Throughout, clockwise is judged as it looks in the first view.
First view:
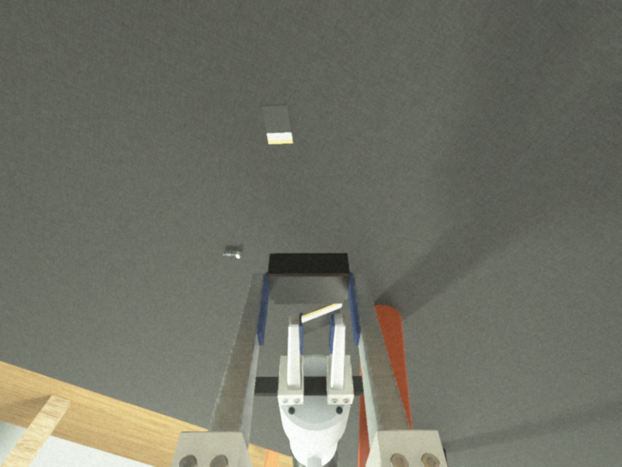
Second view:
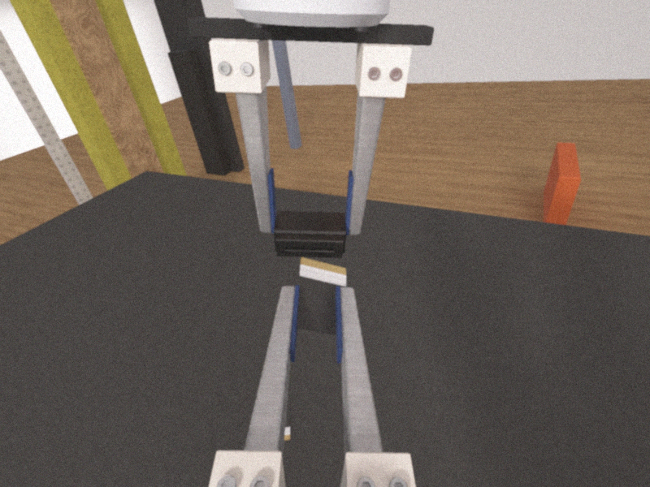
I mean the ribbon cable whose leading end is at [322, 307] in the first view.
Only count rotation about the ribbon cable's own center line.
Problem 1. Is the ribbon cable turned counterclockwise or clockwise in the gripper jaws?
counterclockwise
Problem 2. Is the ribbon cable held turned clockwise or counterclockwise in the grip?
counterclockwise
